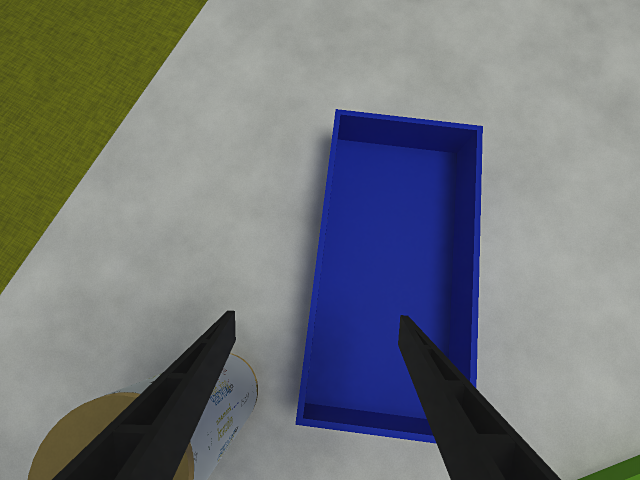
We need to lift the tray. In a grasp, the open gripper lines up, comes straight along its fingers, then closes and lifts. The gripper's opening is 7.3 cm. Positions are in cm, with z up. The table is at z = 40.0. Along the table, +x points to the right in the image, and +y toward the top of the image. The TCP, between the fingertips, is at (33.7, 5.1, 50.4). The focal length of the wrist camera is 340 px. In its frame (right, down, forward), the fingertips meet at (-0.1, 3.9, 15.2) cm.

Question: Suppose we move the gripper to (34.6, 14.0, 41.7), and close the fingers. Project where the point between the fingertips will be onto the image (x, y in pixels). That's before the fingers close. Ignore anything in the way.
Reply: (330, 200)

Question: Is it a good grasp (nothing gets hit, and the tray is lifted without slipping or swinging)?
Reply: Yes

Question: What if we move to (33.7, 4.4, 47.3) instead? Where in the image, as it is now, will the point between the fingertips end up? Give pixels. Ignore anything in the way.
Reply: (317, 338)

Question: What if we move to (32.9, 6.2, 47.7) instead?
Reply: (302, 304)
